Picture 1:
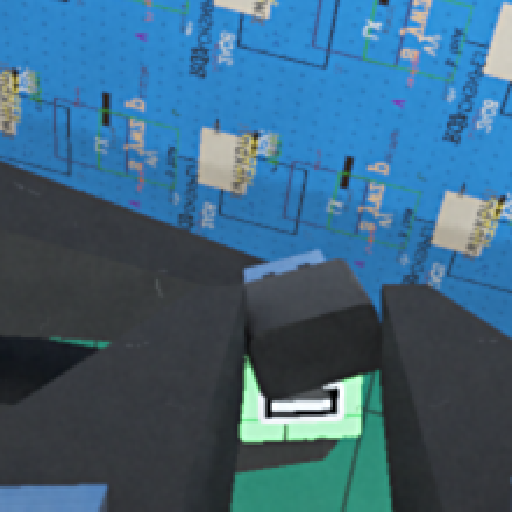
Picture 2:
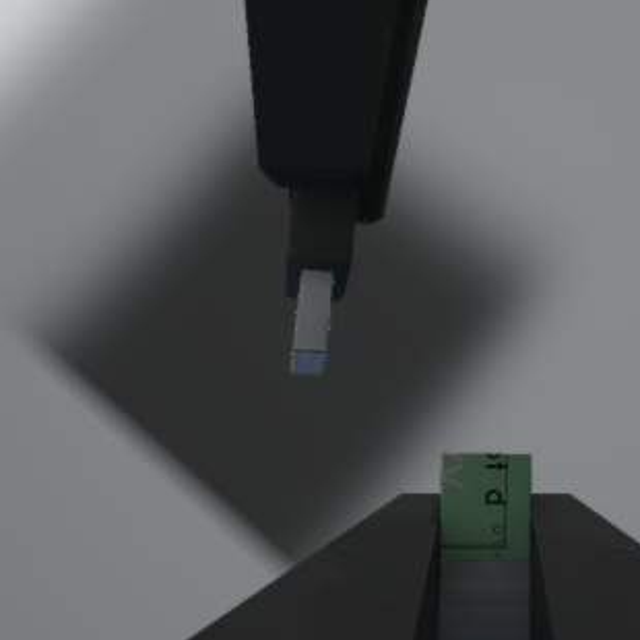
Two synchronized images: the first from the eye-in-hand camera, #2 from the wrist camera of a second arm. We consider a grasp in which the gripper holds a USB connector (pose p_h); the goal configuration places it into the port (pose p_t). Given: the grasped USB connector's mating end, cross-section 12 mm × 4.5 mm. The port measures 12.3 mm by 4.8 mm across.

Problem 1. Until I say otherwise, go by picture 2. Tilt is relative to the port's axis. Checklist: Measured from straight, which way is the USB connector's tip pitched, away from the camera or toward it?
The tip is pitched 6.4° toward the camera.
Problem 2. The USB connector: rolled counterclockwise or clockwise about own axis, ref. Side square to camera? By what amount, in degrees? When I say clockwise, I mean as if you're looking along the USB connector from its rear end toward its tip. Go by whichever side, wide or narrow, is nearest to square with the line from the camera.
1.3° counterclockwise
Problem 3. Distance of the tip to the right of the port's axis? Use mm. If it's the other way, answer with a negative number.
-25.7
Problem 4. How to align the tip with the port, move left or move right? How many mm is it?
25.7 mm right
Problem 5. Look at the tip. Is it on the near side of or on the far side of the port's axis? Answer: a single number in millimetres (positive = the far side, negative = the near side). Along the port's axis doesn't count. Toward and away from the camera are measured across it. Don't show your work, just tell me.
-1.2
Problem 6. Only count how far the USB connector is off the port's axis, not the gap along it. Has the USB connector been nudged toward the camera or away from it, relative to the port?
Toward it
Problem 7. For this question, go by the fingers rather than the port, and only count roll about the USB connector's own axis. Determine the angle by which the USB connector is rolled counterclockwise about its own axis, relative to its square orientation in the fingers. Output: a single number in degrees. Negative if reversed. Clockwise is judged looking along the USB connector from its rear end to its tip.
+11.5
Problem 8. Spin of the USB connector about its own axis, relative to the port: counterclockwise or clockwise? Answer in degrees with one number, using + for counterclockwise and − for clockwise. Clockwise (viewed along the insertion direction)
+11.6
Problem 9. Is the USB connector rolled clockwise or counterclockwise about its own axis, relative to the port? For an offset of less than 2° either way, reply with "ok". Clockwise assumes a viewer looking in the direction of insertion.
Counterclockwise
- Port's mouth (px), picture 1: [301, 402]
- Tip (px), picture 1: [283, 273]
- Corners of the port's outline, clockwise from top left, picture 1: [263, 389], [339, 386], [339, 415], [263, 418]
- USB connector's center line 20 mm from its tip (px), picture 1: [304, 320]
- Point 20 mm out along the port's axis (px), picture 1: [307, 461]
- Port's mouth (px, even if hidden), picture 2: [486, 458]
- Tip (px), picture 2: [307, 363]
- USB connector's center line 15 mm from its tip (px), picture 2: [317, 263]
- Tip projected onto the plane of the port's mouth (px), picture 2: [300, 456]
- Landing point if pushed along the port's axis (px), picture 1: [281, 248]
